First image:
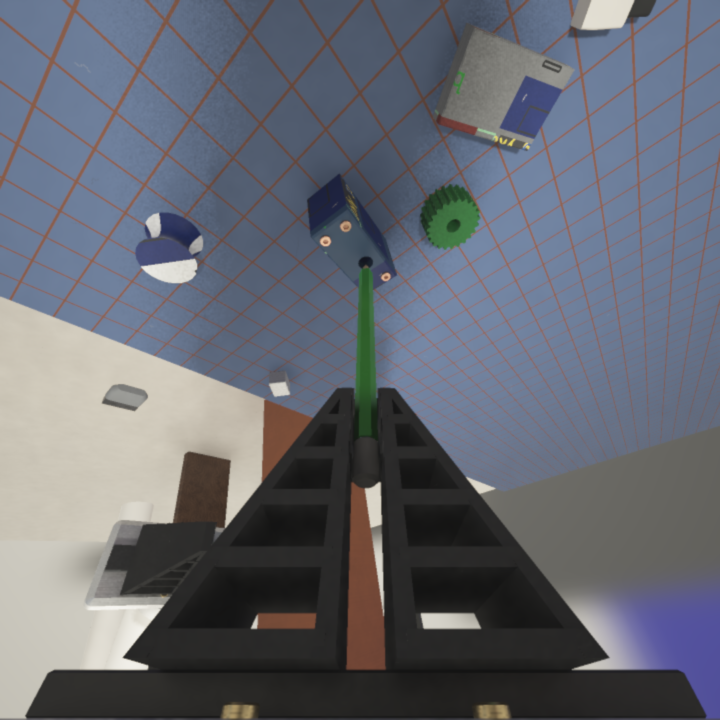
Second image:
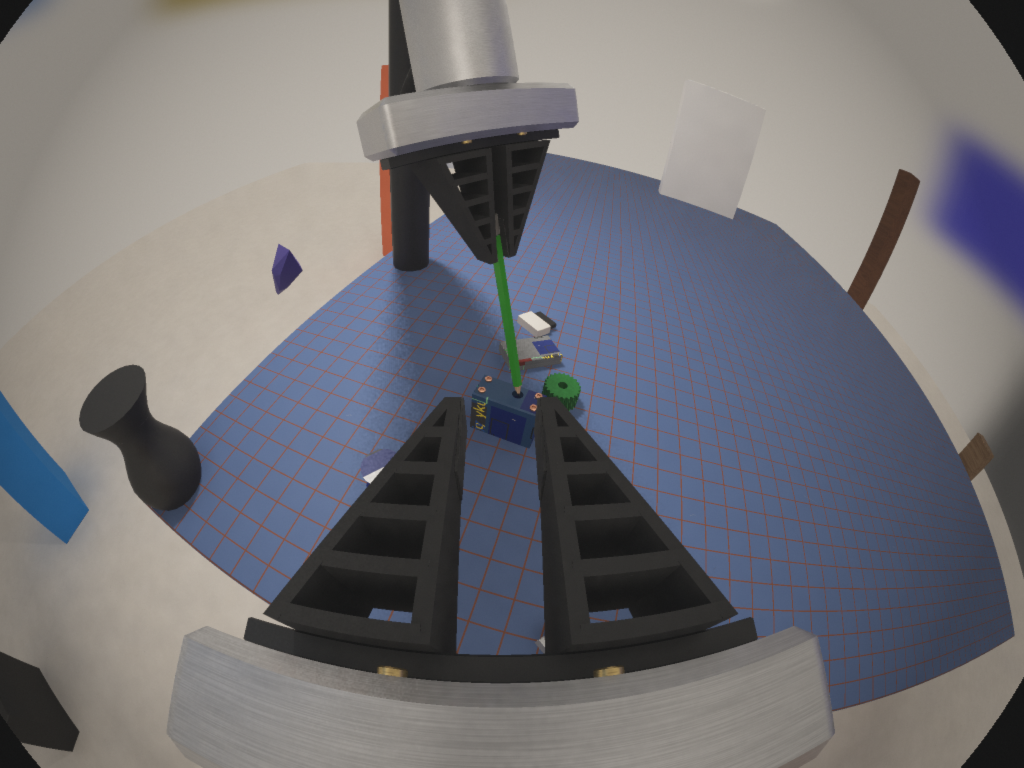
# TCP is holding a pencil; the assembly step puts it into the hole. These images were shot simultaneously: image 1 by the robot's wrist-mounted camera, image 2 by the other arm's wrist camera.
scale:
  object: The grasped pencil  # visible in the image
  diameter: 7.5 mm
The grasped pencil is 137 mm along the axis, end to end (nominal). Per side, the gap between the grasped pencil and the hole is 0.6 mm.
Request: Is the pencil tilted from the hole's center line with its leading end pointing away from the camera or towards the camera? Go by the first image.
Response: Away
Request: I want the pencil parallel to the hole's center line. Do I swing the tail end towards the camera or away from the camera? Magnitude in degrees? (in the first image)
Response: Away, 13.9°
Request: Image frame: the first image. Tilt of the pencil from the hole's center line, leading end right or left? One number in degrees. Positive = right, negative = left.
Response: 5.8
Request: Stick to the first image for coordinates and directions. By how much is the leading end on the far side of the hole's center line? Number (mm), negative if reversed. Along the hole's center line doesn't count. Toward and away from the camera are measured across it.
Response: 1
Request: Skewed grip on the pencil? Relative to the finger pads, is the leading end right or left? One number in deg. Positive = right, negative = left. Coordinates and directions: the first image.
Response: 0.0
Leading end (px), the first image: [365, 265]
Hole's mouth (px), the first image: [365, 262]
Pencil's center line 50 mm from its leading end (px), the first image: [365, 311]
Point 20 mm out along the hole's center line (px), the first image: [371, 285]
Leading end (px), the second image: [518, 395]
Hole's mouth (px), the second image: [517, 394]
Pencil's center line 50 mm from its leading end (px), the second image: [510, 339]
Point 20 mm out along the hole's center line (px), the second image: [521, 375]
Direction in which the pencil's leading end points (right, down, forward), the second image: [0.14, 0.78, 0.61]
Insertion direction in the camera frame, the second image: [-0.10, 0.73, 0.68]
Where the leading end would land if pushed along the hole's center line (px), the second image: [518, 395]
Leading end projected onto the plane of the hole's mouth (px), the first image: [365, 264]
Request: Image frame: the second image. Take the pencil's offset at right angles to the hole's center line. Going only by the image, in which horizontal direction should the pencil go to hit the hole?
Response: Leftward
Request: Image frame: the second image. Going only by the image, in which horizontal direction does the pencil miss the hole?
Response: Rightward
